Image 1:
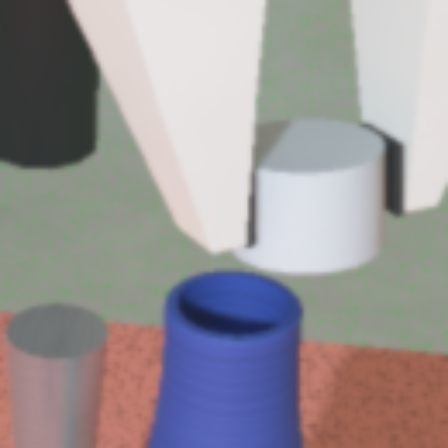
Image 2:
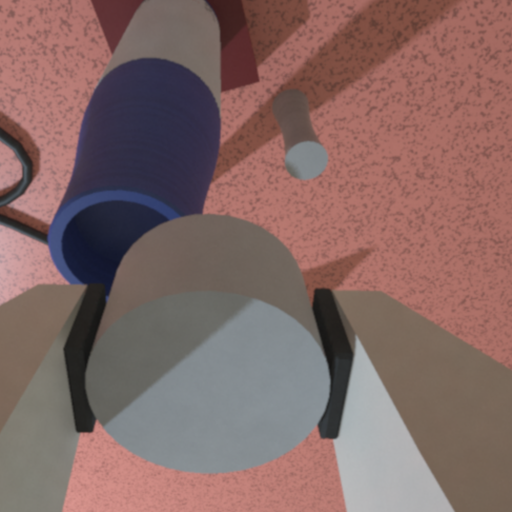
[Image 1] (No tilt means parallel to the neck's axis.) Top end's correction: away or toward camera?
toward
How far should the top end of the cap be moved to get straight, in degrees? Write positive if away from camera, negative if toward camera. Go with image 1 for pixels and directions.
-7°
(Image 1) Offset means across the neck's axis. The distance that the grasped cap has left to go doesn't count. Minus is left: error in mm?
13 mm
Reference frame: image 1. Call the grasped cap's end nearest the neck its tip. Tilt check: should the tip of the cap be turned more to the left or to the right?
left
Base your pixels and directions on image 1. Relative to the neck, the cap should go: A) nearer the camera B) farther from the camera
A
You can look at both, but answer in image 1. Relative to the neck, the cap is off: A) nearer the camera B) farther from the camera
B
